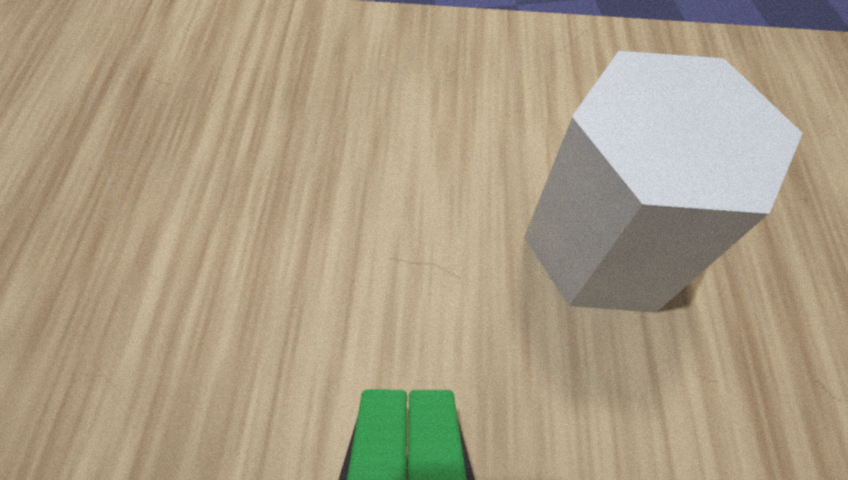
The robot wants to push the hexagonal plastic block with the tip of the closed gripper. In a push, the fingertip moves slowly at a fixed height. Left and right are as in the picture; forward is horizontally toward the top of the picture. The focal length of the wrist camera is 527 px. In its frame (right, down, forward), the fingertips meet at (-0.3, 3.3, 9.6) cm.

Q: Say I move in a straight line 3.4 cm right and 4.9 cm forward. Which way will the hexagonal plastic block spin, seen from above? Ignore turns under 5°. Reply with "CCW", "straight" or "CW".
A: CW

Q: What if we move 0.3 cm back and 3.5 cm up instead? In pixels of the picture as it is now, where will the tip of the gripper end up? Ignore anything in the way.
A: (407, 389)
